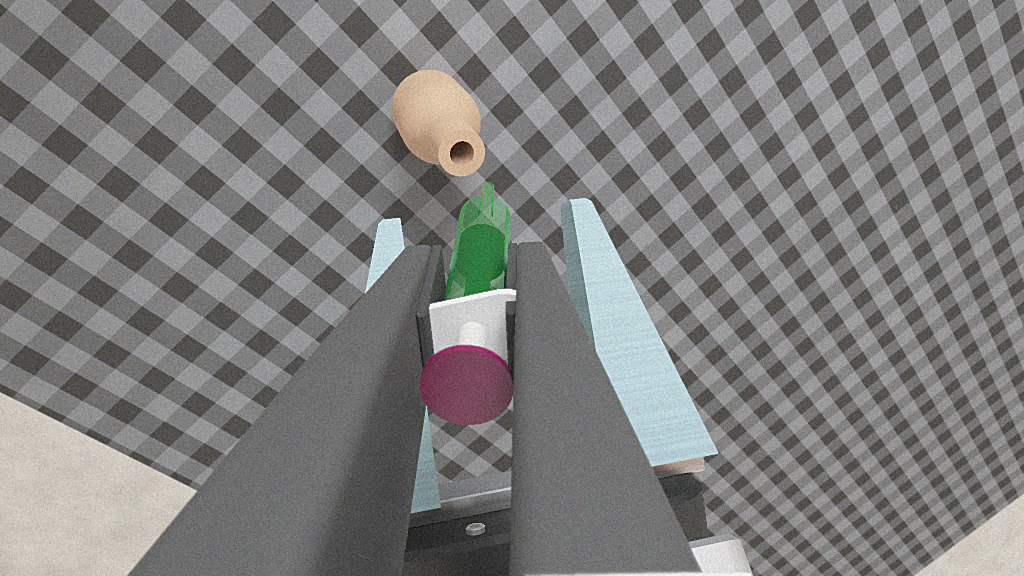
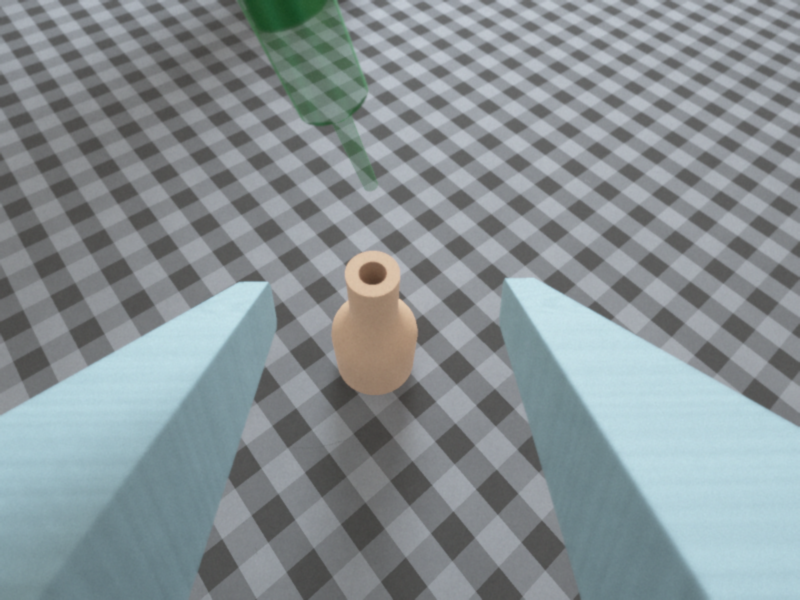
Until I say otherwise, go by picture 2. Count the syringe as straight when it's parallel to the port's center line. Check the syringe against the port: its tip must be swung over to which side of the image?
Left
